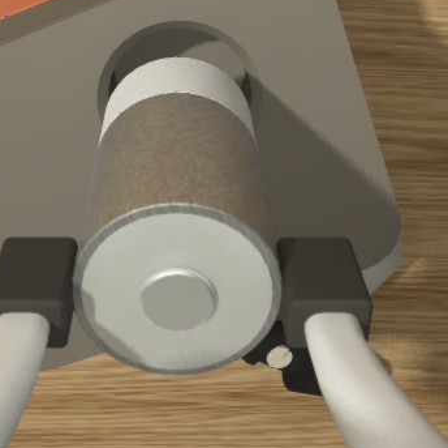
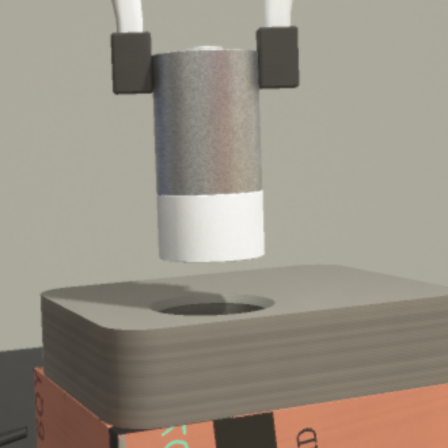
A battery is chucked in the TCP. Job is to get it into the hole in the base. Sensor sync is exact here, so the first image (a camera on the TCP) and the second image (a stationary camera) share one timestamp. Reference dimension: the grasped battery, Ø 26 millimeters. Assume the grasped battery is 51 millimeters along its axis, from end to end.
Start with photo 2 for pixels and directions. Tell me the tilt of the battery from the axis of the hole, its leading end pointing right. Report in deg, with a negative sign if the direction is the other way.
-0.1

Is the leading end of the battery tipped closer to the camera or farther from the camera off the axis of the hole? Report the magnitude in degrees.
0.1 degrees farther
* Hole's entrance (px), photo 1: (179, 102)
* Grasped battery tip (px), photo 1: (177, 127)
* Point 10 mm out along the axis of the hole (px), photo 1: (180, 124)
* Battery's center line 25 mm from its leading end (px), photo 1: (177, 197)
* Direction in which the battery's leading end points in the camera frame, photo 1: [0.00, -0.52, 0.86]
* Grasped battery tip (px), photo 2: (211, 256)
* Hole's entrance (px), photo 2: (211, 304)
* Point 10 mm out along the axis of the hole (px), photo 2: (210, 263)
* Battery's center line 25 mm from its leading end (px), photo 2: (208, 155)
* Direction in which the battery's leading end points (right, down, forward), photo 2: [0.04, 1.00, 0.04]
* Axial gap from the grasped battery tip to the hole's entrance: 12 mm
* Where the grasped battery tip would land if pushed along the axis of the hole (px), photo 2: (213, 304)
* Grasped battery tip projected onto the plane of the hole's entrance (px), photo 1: (177, 101)

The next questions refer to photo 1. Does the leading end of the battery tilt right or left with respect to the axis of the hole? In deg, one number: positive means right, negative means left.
0.1
